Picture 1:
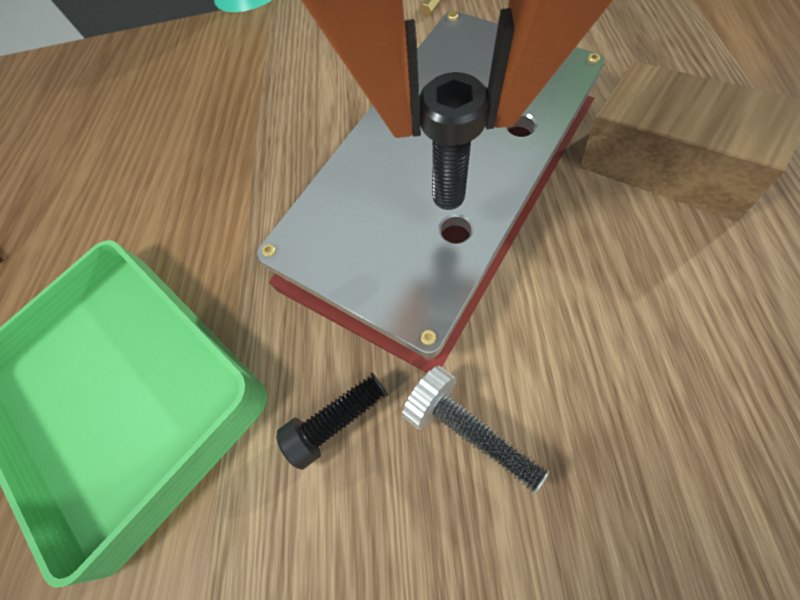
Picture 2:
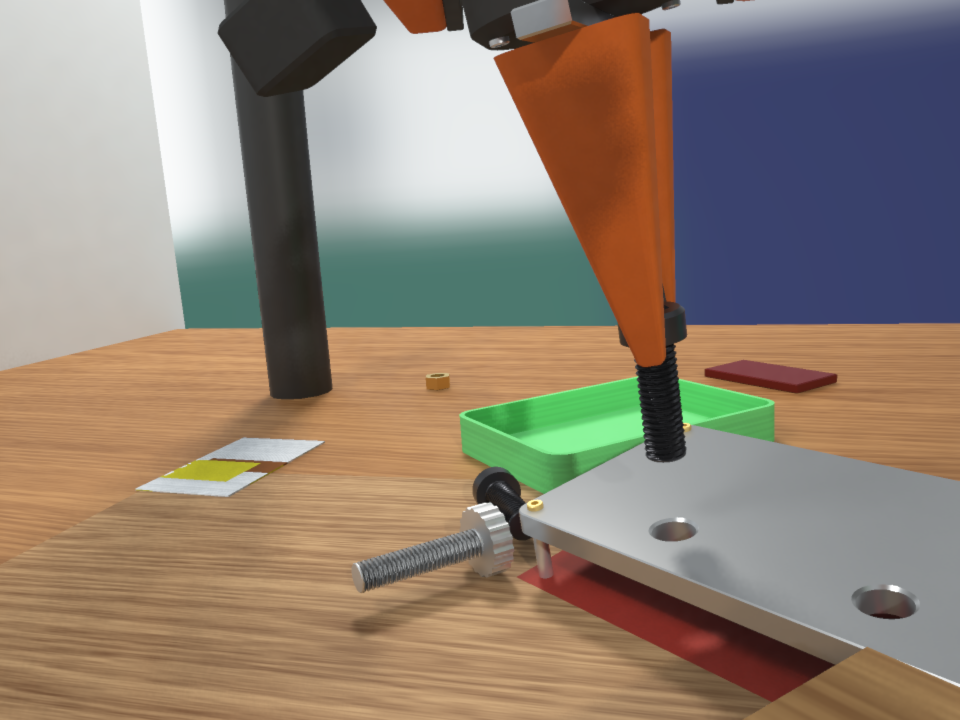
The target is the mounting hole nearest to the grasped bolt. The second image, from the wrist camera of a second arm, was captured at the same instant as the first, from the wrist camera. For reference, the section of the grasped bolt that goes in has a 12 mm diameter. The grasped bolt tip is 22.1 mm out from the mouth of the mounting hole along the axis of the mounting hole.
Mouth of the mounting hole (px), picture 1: (455, 228)
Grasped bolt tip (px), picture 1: (448, 197)
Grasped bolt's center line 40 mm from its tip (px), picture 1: (453, 106)
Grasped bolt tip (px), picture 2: (666, 454)
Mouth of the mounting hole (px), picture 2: (673, 529)
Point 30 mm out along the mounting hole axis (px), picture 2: (662, 434)
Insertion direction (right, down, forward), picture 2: [0.16, 0.95, 0.26]
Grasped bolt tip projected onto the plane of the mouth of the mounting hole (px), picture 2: (674, 523)
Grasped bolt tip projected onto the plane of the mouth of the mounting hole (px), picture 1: (447, 229)
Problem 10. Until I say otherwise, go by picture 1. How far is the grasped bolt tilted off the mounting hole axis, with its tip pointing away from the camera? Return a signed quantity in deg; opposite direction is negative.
-0.3
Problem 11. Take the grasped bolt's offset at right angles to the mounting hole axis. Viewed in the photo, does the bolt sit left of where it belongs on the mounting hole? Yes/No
Yes
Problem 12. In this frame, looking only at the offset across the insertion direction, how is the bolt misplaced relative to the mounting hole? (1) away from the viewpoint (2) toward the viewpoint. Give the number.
2
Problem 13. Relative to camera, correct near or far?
Far
